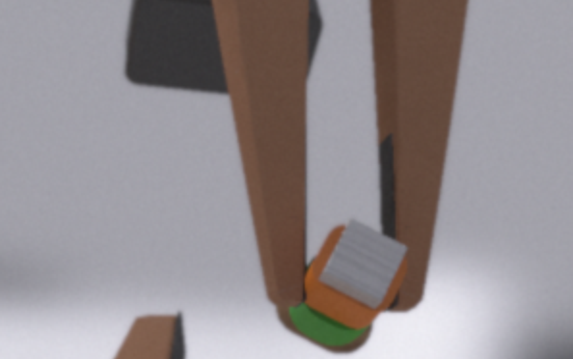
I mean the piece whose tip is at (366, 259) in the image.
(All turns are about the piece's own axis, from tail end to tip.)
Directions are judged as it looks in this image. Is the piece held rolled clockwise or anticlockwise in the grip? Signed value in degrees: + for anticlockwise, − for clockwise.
-27
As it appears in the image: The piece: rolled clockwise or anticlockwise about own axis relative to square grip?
Clockwise
